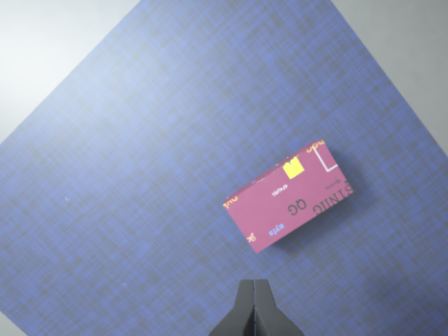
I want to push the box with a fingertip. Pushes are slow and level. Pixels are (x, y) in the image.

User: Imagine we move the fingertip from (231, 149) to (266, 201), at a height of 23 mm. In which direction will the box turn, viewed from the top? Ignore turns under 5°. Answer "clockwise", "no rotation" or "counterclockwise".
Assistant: counterclockwise
